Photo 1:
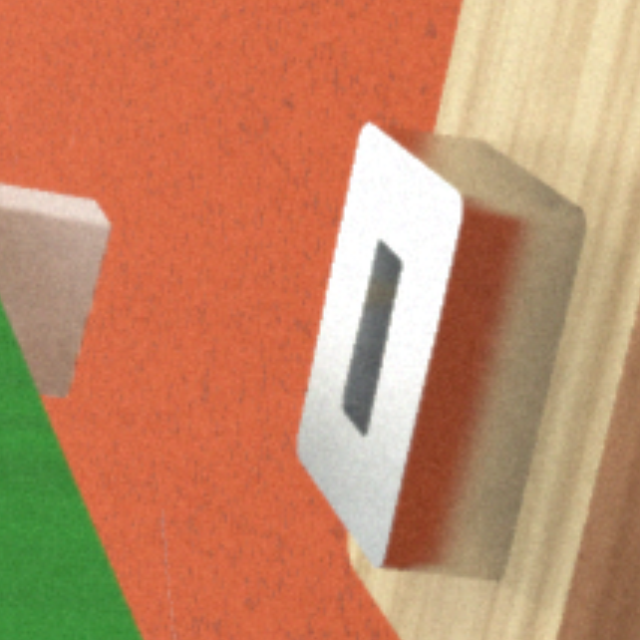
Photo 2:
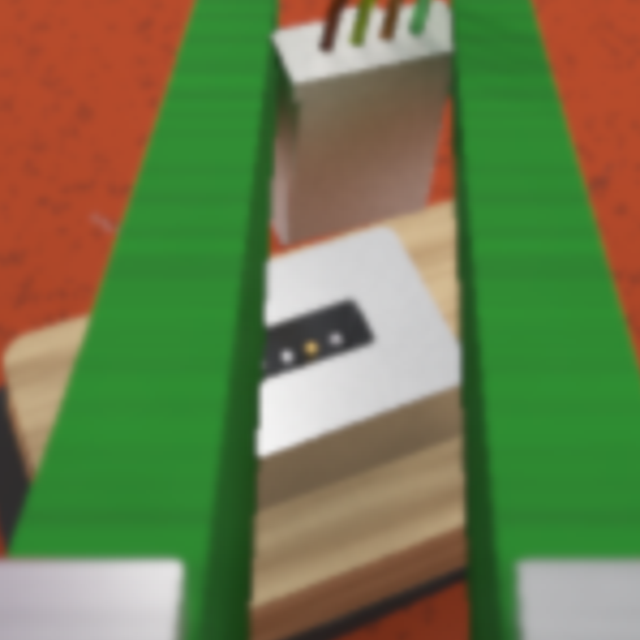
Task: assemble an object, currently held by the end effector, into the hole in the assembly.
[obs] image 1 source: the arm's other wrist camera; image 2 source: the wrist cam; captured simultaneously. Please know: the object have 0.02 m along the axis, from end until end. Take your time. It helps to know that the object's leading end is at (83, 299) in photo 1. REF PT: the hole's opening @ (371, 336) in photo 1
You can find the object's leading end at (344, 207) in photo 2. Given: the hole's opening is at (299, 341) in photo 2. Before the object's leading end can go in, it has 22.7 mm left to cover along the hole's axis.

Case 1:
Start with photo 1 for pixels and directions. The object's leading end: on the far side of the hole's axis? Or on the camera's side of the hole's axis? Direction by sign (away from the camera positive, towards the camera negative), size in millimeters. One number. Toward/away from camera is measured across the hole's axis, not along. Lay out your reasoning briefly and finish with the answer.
Photo 1: tip at (83, 299), hole at (371, 336)
Photo 2: tip at (344, 207), hole at (299, 341)
Let g be the gap along the axis, d the offset away from photo 1's camera, and s the offset downward in photo 1
s ≈ -0.2 mm
In photo 1 it looks 19.2 mm out along the axis: 0.93 g + 0.38 d = 19.2
In photo 2 it looks 3.4 mm across the axis (right is positive): -0.68 d - 0.73 s = 3.4
Solving: g = 22.6 mm, d = -4.8 mm
Answer: -4.8

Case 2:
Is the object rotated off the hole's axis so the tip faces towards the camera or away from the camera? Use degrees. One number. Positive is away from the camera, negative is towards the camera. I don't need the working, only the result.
3

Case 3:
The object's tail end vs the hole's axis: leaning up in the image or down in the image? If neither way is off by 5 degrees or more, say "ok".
ok

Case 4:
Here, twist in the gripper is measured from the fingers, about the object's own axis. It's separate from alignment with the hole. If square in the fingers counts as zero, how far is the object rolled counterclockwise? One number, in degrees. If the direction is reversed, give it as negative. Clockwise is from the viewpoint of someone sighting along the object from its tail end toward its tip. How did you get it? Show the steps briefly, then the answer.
Across its tip, its midline runs from (61, 385) to (105, 211)
Square in the fingers, that would run from (55, 363) to (112, 231)
So it's rolled about 22° counterclockwise
Answer: 22
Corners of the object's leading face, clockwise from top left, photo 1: (97, 199), (114, 224), (69, 401), (54, 369)
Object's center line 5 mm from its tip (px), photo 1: (13, 287)
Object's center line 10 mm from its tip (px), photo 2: (357, 125)
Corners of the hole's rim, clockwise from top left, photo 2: (219, 340), (354, 296), (378, 342), (241, 390)
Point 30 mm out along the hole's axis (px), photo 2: (307, 115)
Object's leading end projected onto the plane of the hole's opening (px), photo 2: (335, 373)
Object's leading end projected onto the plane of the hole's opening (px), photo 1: (398, 337)
